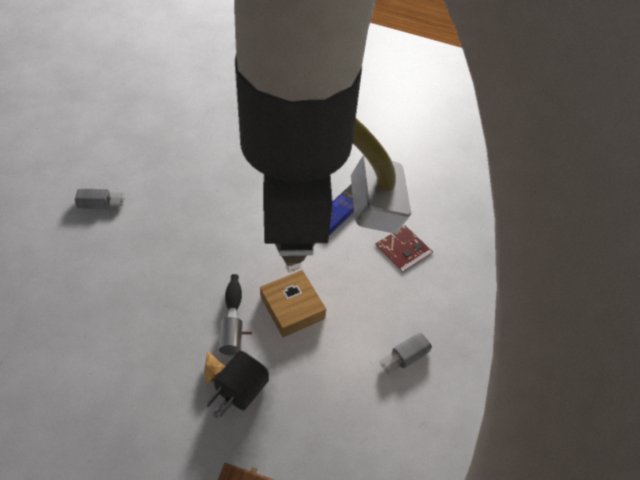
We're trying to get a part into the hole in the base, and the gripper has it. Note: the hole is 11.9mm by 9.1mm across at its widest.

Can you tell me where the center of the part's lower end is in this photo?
(293, 267)
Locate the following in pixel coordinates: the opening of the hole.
(292, 292)
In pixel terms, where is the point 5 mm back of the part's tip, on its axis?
(293, 264)
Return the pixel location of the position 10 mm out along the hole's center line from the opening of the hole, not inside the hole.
(292, 285)
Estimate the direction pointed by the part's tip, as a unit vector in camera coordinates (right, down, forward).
[-0.04, 0.60, 0.80]
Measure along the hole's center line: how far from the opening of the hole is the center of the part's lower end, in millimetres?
25.7 mm
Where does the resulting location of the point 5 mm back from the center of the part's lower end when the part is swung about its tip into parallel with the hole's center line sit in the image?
(293, 264)
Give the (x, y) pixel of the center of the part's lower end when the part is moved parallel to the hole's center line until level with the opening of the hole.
(292, 284)
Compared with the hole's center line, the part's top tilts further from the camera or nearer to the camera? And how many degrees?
Hard to tell from this view: probably between 29 degrees nearer and 4 degrees further. I'd look again from closer, or from another side.
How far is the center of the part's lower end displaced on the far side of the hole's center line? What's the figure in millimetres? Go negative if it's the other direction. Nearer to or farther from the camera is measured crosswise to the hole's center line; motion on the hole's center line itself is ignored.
7.7
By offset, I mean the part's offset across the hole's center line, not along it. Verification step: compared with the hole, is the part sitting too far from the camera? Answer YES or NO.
YES
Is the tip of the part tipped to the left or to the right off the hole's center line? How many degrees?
Unclear from this view: somewhere between 20 degrees left and 13 degrees right. A closer look or another angle would help.
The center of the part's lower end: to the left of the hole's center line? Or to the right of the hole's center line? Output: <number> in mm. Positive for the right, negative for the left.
0.1
